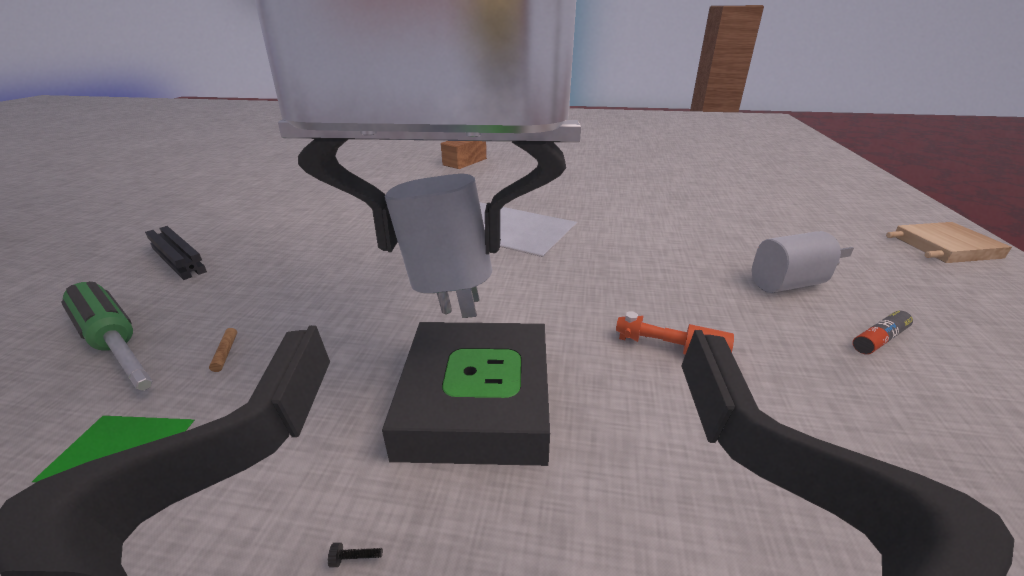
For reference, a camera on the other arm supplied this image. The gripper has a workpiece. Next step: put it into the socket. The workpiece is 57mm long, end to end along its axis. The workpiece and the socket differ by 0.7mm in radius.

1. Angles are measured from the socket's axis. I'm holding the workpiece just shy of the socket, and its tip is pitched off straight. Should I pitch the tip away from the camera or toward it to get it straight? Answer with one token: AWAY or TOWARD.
AWAY
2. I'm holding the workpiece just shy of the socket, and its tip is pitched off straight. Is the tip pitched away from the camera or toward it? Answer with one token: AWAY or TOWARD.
TOWARD
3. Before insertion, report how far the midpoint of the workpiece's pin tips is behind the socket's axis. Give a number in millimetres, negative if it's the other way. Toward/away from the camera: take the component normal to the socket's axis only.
13.8
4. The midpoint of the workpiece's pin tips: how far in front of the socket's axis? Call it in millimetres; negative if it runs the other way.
-13.8
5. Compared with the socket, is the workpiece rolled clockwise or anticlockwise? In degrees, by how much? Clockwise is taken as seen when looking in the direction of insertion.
0.3° anticlockwise
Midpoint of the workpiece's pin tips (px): [460, 310]
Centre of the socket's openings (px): [483, 371]
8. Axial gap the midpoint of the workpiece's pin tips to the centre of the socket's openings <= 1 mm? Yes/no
No
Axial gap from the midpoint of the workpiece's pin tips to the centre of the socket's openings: 24.3 mm
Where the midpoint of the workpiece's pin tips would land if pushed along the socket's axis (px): [463, 352]
